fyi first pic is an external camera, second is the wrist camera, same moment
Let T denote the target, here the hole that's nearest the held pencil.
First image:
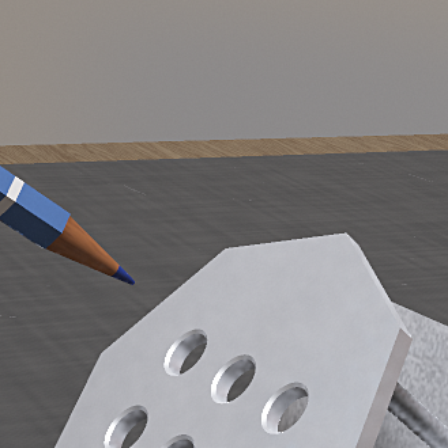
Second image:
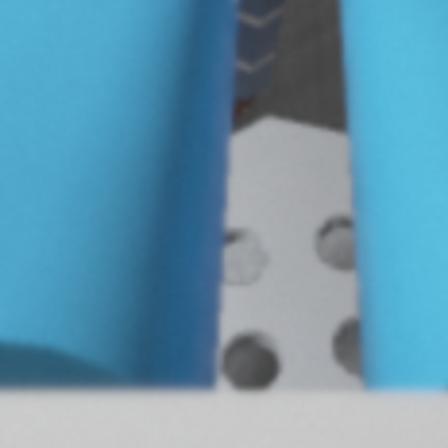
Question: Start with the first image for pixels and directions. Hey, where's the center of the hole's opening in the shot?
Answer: [285, 407]
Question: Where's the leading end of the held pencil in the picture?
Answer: [133, 283]
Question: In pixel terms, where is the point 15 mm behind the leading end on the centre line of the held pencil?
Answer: [64, 236]
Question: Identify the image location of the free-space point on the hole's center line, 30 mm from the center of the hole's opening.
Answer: [181, 321]
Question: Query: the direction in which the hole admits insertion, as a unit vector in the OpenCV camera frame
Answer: [0.51, 0.63, 0.58]
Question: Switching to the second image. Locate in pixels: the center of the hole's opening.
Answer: [239, 256]
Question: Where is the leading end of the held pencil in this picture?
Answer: [234, 122]
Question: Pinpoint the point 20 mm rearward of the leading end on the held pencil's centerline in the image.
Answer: [244, 66]
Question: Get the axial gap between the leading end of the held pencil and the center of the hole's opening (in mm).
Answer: 43 mm
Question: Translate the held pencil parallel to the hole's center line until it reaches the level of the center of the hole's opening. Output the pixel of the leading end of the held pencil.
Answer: [240, 253]
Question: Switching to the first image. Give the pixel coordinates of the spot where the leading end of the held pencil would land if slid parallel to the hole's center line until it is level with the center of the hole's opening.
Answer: [285, 410]
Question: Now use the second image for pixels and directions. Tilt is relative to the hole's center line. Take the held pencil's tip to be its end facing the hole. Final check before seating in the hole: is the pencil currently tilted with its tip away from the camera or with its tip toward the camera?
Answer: It is tilted with its tip 8° away from the camera.
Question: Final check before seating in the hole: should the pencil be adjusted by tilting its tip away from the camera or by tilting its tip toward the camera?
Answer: It should be adjusted by tilting its tip 8° toward the camera.
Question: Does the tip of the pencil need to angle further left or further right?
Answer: Further right
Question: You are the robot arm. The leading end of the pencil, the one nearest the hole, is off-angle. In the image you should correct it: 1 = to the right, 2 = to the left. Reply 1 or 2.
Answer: 1
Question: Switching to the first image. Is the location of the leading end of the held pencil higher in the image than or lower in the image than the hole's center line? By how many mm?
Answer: 0 mm
